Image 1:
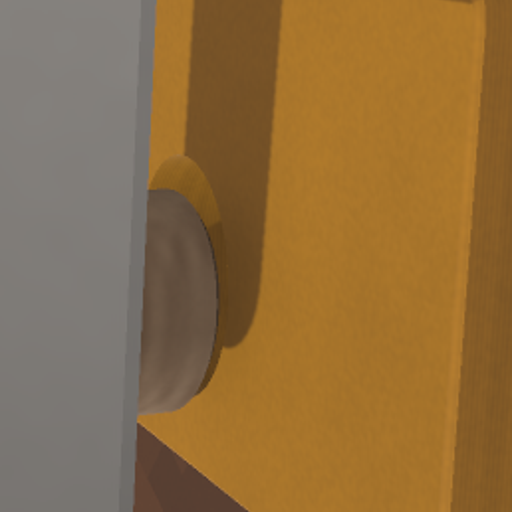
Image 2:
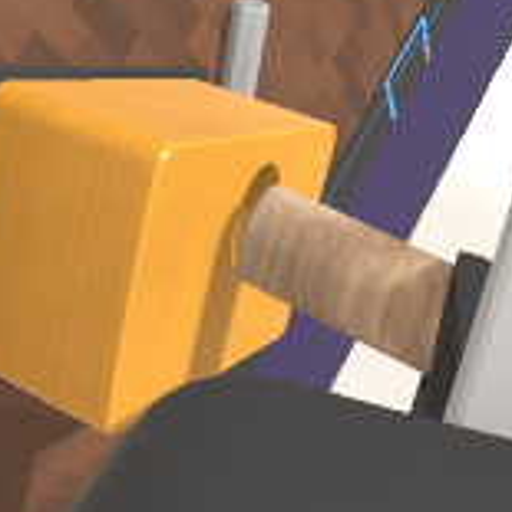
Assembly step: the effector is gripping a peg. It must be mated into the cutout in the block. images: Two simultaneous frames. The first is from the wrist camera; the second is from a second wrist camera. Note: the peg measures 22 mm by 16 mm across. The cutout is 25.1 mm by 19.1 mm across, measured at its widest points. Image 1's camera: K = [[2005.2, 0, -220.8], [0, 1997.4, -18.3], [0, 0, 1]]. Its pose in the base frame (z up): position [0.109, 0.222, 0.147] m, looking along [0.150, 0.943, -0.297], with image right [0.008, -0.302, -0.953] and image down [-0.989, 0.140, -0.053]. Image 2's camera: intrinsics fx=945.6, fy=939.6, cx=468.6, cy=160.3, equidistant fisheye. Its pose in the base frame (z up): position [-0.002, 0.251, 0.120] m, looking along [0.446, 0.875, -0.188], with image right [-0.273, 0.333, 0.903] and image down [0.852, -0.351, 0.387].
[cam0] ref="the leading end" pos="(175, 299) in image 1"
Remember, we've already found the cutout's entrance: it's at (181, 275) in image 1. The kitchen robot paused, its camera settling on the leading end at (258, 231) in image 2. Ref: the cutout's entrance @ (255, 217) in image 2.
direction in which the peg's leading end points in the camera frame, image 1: [0.91, -0.01, 0.42]
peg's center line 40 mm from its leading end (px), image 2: (425, 313)
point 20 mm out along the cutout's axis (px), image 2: (338, 248)
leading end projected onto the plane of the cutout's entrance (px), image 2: (238, 224)
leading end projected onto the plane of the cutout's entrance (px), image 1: (218, 295)

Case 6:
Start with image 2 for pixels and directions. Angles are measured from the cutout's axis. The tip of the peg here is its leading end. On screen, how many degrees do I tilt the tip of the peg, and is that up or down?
5.0°, down

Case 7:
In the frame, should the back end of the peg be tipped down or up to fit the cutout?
up

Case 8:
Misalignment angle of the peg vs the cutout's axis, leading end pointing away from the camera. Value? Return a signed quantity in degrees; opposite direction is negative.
6.7

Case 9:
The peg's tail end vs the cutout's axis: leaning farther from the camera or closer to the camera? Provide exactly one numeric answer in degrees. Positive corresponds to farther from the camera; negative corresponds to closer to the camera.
-6.7

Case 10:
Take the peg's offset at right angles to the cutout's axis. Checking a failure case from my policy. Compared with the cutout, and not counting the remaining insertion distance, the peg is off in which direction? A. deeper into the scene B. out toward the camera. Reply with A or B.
B

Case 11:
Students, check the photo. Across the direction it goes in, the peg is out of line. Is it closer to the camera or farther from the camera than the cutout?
Closer

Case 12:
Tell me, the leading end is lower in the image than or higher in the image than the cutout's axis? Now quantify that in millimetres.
lower, 2.6 mm

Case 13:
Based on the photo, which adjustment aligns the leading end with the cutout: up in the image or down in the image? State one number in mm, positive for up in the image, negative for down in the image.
2.6

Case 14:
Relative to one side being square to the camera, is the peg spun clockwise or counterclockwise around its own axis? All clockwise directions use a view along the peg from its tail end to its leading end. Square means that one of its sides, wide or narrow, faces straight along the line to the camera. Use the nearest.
counterclockwise
